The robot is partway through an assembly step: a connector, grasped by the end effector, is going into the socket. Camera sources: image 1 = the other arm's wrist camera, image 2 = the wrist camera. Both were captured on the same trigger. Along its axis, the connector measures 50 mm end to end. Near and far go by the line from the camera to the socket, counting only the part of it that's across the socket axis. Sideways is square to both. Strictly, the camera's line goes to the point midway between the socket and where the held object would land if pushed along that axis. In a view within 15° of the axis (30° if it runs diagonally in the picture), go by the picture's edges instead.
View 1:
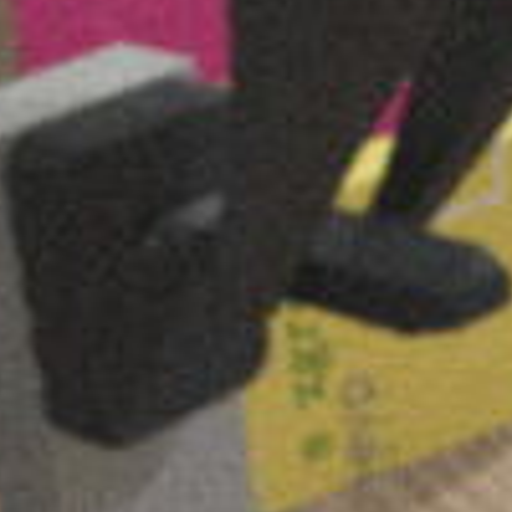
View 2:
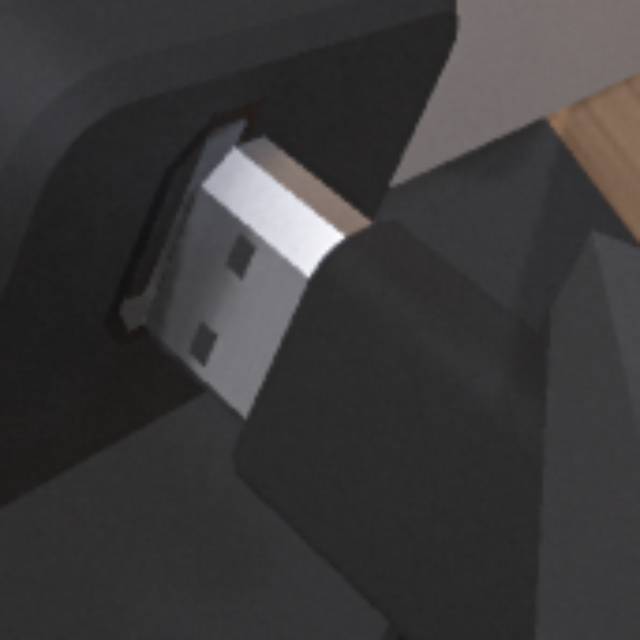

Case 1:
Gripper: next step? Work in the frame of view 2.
It's lined up and straight, so slide it straight in.
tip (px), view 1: [195, 219]
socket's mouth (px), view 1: [186, 217]
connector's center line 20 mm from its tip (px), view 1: [303, 249]
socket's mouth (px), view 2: [177, 229]
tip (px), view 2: [195, 242]
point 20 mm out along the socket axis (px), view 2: [440, 460]
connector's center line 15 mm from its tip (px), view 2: [390, 412]
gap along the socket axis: 1.5 mm
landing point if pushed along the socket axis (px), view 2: [178, 227]
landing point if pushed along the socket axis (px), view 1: [187, 216]
